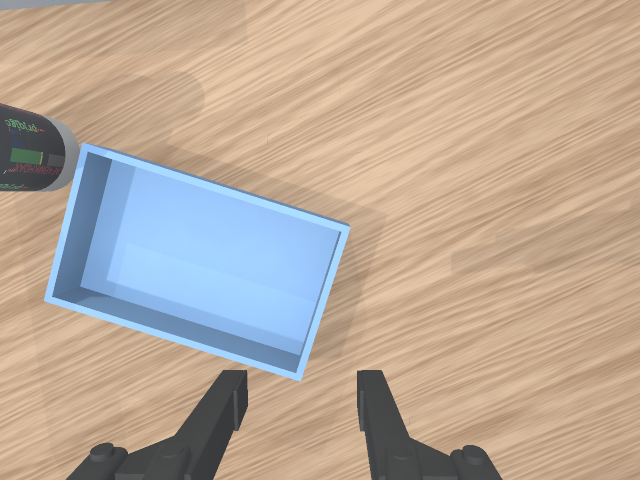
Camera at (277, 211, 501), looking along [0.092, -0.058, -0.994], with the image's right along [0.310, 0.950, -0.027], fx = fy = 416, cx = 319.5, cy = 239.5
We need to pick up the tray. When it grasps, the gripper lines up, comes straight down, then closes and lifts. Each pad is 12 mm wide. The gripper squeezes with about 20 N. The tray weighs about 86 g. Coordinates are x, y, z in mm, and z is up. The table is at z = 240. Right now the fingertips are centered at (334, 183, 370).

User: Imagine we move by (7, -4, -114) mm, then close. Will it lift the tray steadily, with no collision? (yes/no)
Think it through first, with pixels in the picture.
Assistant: Open fingertips: (283, 314) and (342, 313)
Their height above the table: 16 mm
Way in: clear.
The fingers overlap it by 14 mm from their tips.
Width at the pads: 7 mm
Once gripped, the pads press on it head-on.
Weight: about 86 g
Center of mass: (205, 259), 76 mm horizontally from the middle of where it's gripped
The pads can hold that.
Answer: yes
